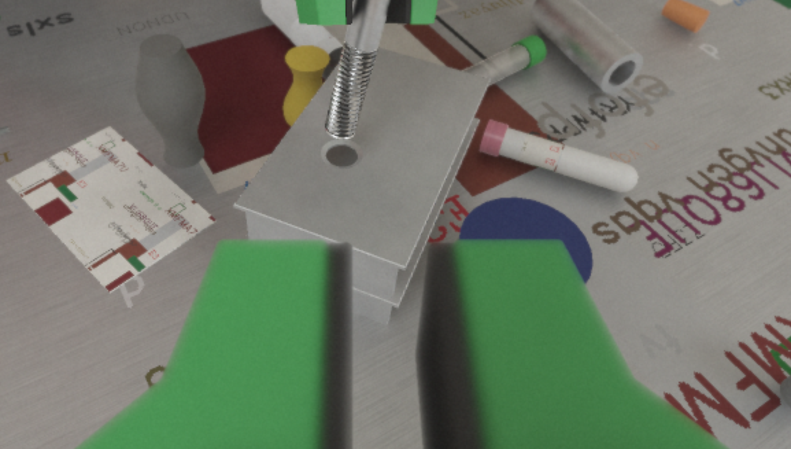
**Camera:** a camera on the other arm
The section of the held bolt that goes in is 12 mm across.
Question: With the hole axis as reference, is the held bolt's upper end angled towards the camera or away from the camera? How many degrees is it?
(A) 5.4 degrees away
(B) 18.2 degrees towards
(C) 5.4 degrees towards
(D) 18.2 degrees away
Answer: A

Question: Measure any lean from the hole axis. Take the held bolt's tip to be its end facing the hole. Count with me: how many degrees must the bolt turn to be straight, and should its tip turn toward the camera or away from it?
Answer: 5.4 degrees, away from the camera.

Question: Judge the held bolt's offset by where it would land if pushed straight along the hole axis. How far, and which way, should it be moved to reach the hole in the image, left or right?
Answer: 1.3 mm right

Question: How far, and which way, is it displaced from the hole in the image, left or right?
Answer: 1.3 mm left

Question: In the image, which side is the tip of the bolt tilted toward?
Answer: Left

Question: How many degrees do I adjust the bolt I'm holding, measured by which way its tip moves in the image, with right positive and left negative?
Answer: 9.4°

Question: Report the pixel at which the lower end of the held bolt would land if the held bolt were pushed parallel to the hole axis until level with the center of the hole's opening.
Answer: (338, 161)

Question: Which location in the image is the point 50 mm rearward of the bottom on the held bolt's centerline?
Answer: (370, 8)

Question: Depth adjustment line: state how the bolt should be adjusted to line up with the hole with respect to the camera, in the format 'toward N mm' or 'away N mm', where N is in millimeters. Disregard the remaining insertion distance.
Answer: away 4.3 mm

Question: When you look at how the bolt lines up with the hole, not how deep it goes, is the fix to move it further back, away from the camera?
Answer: Yes

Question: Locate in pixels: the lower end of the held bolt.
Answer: (339, 130)
